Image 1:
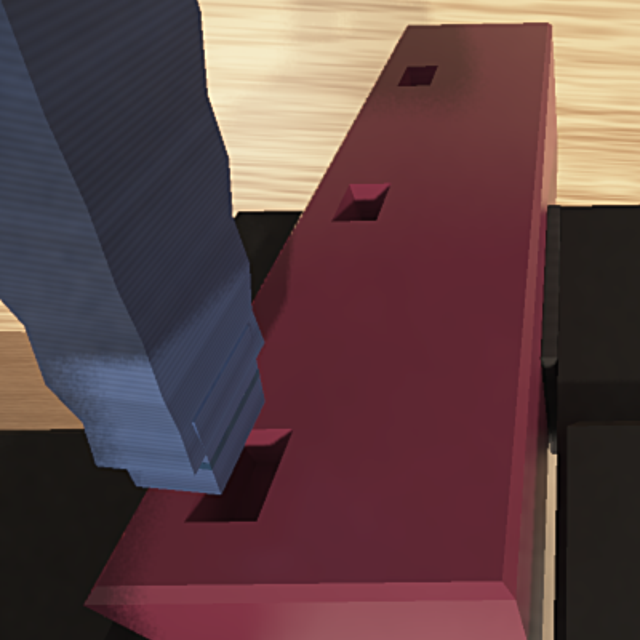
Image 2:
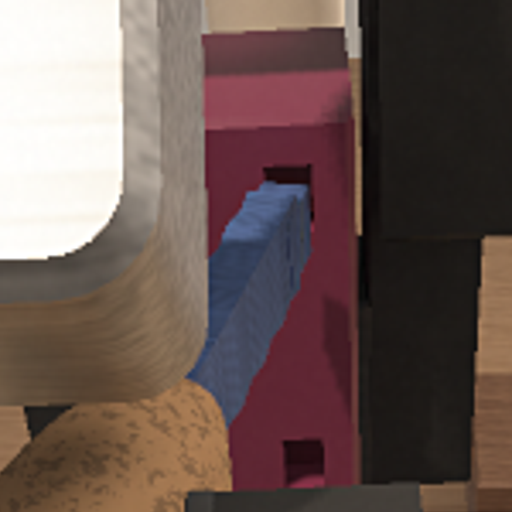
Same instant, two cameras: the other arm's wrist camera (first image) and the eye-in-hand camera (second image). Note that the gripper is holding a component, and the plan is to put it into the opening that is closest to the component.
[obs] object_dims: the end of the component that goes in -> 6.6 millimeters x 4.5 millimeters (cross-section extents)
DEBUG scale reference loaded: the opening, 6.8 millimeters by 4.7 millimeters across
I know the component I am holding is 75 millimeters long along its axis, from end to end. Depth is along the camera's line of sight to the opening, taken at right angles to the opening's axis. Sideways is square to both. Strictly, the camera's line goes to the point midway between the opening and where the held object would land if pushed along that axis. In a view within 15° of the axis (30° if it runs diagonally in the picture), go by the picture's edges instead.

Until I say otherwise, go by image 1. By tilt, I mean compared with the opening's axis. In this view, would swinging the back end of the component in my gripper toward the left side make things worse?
No

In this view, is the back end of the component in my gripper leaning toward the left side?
No

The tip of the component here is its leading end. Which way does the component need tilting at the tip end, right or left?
Right
